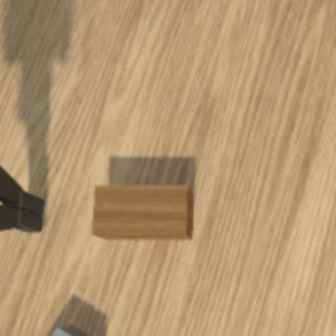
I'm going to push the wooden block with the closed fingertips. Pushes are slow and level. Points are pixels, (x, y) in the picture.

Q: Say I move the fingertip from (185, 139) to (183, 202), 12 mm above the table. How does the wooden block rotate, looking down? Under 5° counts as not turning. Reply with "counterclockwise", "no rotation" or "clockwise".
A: clockwise
